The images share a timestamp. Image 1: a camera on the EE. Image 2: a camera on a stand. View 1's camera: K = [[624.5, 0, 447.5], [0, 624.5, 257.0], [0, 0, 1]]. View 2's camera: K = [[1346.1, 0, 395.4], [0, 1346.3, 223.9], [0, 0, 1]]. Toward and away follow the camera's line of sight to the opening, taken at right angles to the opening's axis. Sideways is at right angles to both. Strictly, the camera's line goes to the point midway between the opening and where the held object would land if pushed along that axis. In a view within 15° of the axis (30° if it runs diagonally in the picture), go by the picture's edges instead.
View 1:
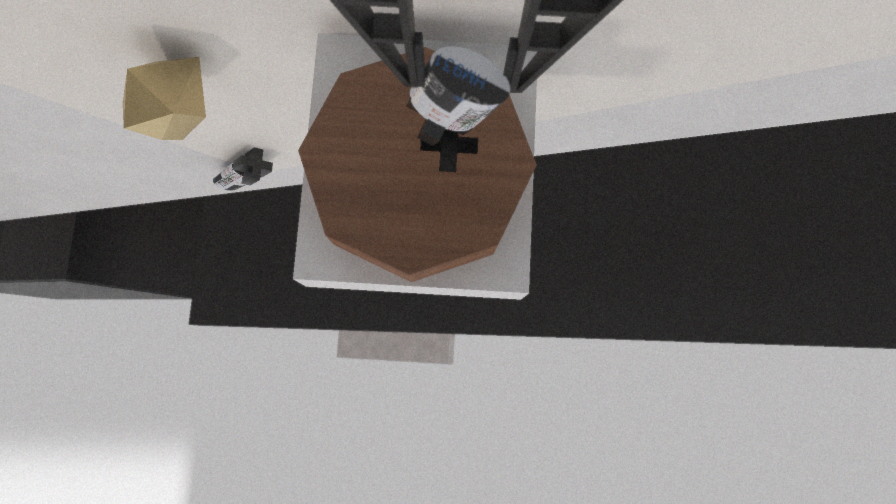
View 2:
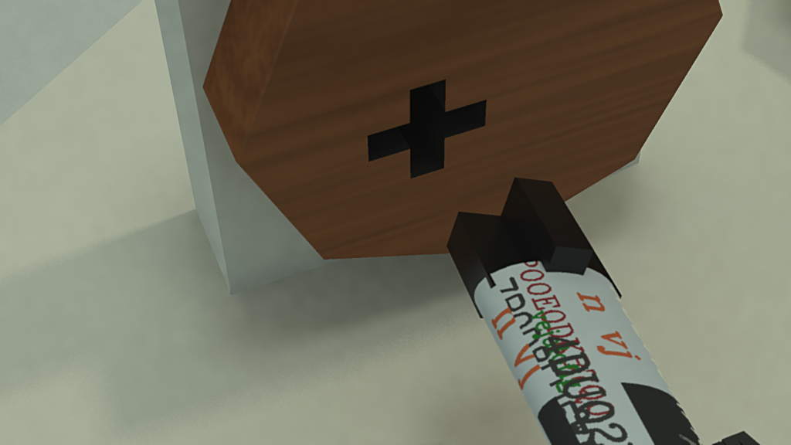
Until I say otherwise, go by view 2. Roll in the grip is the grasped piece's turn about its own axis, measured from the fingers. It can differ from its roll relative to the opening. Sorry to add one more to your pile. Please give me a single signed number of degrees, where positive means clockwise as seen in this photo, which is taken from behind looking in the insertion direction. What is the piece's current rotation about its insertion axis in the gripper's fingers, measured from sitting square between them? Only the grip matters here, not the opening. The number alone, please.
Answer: 22
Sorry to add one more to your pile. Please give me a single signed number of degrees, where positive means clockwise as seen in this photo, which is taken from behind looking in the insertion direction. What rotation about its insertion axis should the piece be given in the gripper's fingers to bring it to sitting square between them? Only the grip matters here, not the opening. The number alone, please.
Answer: -22
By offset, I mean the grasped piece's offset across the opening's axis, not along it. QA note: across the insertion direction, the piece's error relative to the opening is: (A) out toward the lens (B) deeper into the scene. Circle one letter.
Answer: B
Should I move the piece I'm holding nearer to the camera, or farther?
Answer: I should move it nearer.
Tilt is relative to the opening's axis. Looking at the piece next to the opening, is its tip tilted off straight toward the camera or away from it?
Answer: Its tip is tilted off away from the camera.
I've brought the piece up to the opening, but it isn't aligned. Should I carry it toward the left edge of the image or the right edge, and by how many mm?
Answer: The left edge, 3.7 mm
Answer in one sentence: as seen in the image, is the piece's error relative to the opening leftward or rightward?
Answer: Its error is rightward.
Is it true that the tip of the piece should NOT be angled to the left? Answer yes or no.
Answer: no
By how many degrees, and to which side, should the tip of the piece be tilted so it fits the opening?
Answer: 2° to the left
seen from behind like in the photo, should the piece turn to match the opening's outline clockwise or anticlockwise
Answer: anticlockwise
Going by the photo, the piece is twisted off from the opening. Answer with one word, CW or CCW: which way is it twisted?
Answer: CW
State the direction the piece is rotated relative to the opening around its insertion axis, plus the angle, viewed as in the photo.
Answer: clockwise, 21°
